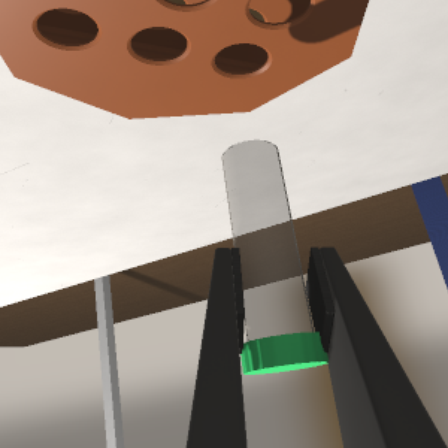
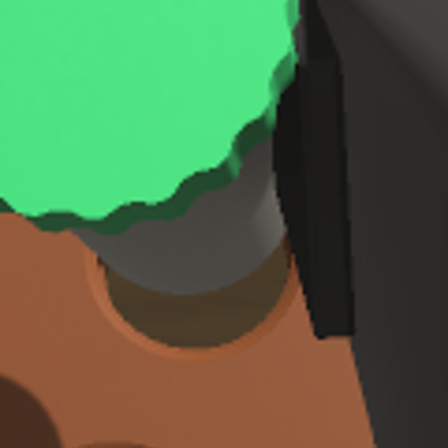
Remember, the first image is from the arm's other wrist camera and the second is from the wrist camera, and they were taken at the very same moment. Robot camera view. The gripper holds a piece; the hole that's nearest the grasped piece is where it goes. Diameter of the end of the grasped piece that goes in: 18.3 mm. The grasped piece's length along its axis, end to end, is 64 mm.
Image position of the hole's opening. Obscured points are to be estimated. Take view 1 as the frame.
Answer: (241, 61)
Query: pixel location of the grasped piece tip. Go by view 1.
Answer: (249, 151)
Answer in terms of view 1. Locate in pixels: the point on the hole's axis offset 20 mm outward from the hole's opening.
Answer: (246, 111)
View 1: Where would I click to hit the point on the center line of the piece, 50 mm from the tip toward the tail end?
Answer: (276, 313)
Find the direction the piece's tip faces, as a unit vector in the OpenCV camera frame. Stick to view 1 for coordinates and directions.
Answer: [-0.12, -0.87, 0.48]
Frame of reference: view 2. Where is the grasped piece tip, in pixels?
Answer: (185, 182)
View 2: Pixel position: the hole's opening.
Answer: (193, 249)
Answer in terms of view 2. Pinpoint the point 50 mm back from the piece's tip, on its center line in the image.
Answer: (109, 56)
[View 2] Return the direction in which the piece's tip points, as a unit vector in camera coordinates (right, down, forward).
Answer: [0.14, 0.23, 0.96]
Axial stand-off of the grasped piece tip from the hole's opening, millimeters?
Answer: 34 mm
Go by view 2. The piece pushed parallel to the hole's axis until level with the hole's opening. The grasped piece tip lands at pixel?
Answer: (192, 237)
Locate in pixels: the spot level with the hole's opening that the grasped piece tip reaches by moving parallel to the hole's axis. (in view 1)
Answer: (241, 63)
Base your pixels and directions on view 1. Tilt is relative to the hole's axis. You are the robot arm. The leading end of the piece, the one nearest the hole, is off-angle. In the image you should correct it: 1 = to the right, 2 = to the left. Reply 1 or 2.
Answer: 1
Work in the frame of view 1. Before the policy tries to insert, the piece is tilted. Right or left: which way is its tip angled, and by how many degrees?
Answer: Left, 4 degrees
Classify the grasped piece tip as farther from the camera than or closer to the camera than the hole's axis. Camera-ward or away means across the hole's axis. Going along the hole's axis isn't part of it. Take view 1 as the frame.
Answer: Farther
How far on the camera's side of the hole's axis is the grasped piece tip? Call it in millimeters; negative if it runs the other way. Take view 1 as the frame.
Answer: -1
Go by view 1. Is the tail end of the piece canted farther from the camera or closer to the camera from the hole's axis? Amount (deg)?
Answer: 0°
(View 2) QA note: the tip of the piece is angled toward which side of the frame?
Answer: Right
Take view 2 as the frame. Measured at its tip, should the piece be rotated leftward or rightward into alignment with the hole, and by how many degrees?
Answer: Leftward, 4°
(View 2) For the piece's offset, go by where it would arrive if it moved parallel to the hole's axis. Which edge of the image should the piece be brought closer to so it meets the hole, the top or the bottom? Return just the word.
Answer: bottom
